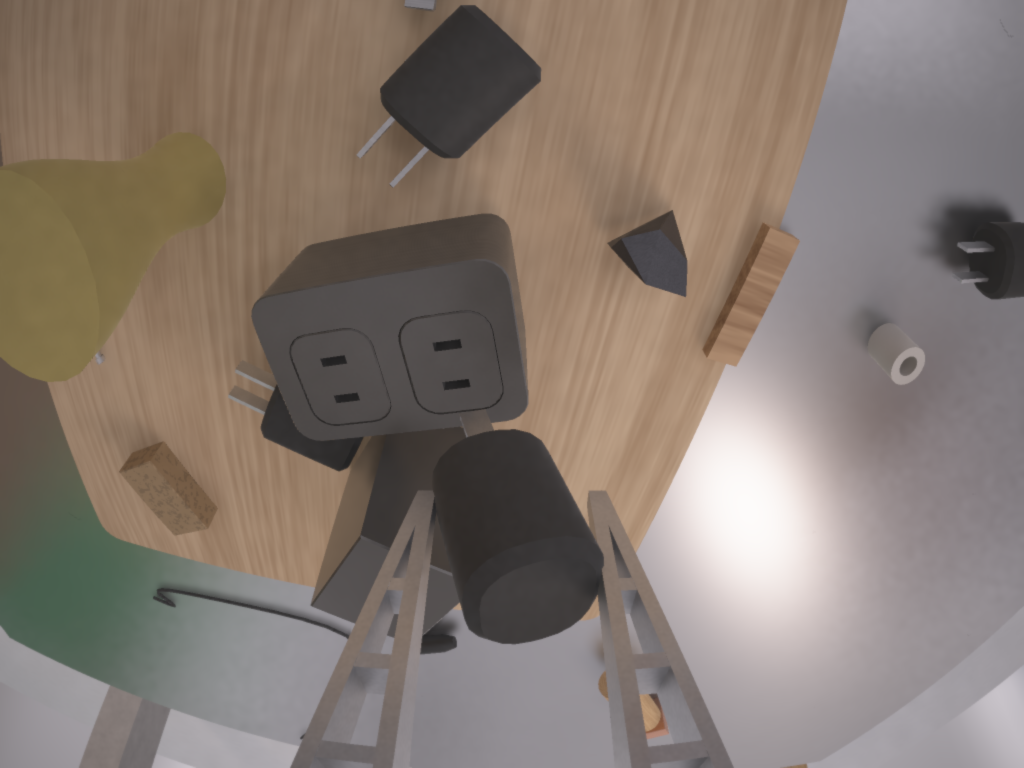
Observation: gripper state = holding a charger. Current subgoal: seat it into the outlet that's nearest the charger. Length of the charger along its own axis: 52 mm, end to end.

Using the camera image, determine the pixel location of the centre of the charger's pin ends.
(473, 433)
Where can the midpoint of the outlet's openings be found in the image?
(451, 365)
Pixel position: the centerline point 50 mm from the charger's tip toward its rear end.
(534, 594)
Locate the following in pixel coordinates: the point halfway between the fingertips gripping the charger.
(511, 498)
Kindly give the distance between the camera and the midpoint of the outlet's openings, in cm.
15.2 cm
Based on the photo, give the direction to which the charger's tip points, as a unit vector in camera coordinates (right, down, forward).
[-0.27, -0.51, 0.81]
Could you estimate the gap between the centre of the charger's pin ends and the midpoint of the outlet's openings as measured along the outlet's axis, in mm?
22 mm
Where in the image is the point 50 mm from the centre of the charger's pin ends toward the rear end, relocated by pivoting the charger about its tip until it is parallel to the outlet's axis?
(459, 606)
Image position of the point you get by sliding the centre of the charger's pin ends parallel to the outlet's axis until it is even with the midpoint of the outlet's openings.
(477, 384)
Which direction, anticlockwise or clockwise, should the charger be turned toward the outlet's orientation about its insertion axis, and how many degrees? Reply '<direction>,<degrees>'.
anticlockwise,8.1
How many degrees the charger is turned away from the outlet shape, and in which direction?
8.1° clockwise
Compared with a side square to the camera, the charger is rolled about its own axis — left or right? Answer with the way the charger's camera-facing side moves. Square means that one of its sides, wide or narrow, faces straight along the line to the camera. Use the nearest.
Right
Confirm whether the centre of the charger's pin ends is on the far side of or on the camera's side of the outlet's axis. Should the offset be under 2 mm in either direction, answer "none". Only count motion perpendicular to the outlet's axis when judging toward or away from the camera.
Far side
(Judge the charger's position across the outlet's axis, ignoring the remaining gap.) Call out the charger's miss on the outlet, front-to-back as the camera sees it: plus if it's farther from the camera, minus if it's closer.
+5 mm
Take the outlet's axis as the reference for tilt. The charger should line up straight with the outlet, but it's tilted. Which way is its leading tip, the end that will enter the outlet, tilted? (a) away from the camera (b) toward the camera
a
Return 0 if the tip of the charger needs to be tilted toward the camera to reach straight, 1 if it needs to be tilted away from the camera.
0
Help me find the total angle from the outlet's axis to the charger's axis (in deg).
15.8°
